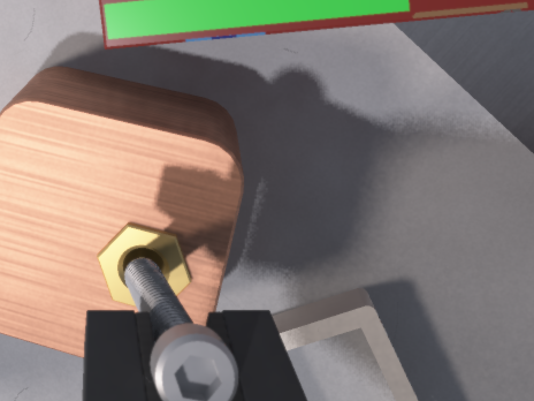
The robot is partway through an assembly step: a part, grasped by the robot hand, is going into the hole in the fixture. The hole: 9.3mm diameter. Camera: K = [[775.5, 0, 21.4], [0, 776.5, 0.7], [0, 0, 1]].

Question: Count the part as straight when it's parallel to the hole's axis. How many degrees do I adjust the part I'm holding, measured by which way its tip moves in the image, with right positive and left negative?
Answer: 11°

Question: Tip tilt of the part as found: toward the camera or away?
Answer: As found, the tip is tilted 13° away from the camera.

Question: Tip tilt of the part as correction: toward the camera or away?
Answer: As correction, the tip should be tilted 13° toward the camera.

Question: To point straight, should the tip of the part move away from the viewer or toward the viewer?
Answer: toward
